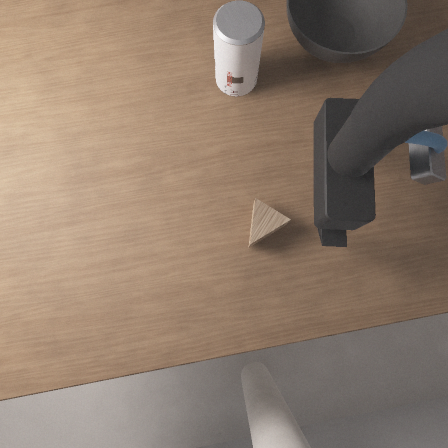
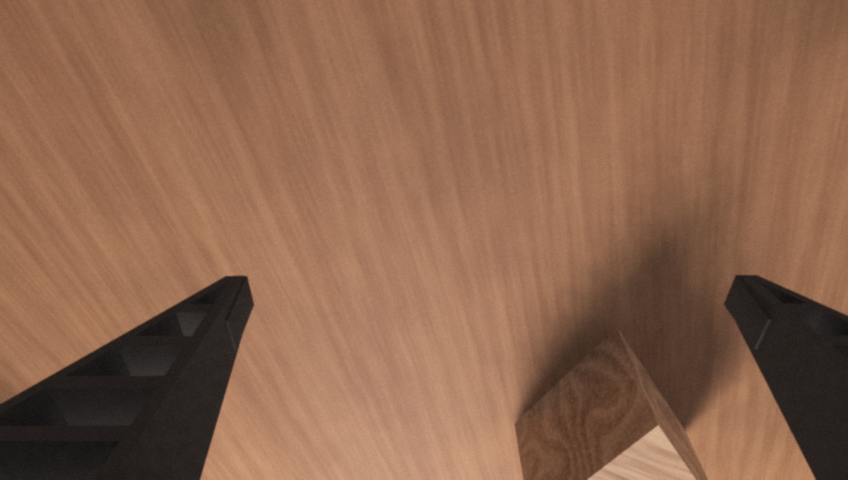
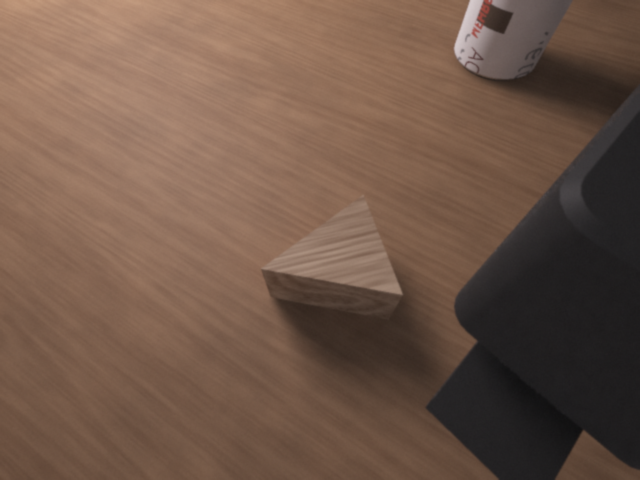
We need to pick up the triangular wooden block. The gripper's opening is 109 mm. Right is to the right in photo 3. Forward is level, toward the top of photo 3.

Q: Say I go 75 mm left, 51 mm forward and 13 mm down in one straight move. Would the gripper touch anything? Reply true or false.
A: true
